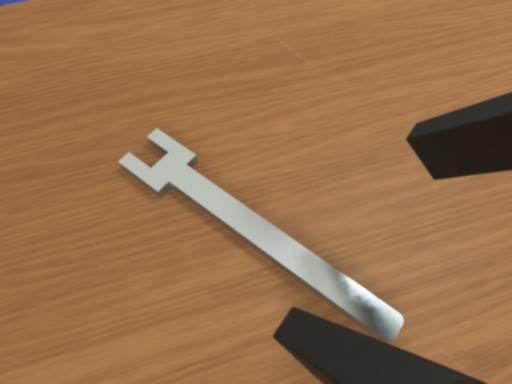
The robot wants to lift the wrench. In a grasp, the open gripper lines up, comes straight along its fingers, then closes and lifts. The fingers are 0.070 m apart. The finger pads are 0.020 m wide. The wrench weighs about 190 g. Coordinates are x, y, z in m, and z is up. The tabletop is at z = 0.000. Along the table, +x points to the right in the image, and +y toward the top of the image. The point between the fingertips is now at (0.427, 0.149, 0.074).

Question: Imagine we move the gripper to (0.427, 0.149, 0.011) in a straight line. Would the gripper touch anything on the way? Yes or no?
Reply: No
